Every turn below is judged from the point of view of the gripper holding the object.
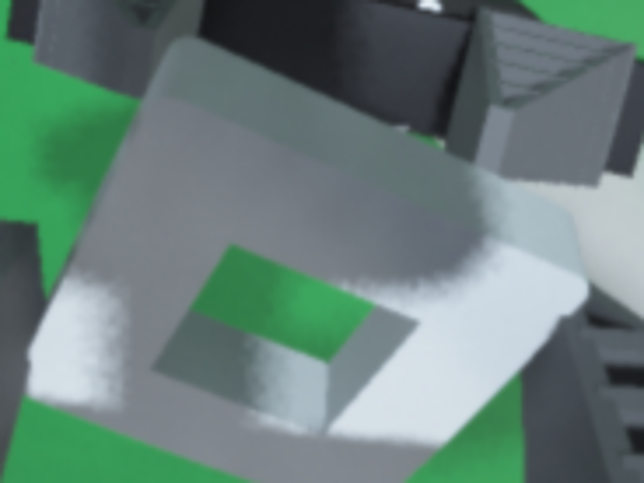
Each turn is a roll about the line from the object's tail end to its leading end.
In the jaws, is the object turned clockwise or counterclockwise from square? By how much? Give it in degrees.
clockwise, 22 deg
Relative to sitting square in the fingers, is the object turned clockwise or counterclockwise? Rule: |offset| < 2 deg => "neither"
clockwise
